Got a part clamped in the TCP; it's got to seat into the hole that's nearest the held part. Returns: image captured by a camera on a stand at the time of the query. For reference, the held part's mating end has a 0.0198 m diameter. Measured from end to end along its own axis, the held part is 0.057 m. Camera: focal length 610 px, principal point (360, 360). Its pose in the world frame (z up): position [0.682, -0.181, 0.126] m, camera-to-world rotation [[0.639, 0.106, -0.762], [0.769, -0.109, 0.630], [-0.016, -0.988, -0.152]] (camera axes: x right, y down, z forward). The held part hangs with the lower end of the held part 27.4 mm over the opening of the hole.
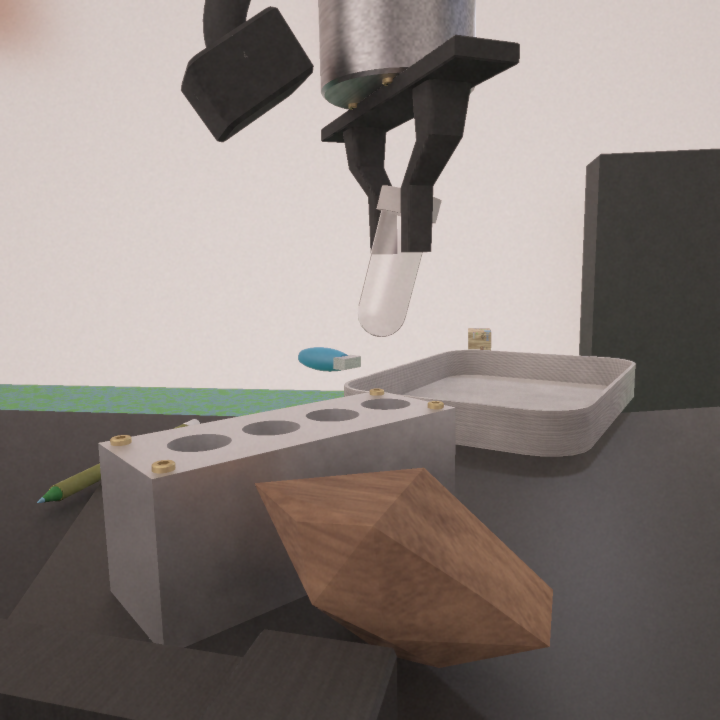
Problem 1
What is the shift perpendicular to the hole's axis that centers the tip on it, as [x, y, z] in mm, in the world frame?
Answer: [5.0, 0.5, 0.0]
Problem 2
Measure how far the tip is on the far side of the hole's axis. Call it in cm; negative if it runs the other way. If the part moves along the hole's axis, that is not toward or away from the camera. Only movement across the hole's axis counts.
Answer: +0.3
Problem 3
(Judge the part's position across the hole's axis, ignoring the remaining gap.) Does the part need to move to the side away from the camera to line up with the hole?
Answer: No
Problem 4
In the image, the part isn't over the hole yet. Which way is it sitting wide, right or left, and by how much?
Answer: Left, 4 mm
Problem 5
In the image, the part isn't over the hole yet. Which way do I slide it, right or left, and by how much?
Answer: Right, 4 mm
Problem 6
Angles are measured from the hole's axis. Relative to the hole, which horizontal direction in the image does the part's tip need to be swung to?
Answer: Right
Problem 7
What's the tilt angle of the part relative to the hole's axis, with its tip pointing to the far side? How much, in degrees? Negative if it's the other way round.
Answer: +2
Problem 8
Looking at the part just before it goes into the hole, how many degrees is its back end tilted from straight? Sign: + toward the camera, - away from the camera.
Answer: +2°
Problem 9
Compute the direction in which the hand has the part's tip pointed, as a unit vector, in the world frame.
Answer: [-0.19, -0.17, -0.97]
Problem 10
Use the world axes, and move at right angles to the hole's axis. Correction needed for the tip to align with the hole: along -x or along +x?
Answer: +x
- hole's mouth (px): (385, 403)
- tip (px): (375, 335)
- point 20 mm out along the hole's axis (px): (385, 354)
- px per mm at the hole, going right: 2.5
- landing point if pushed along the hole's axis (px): (376, 402)
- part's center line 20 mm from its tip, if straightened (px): (375, 285)
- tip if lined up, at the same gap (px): (384, 336)
